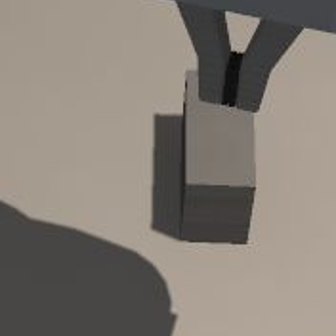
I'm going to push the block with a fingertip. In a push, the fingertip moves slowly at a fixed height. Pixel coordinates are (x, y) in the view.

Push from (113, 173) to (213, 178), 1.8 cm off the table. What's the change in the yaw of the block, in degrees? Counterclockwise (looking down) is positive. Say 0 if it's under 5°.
38
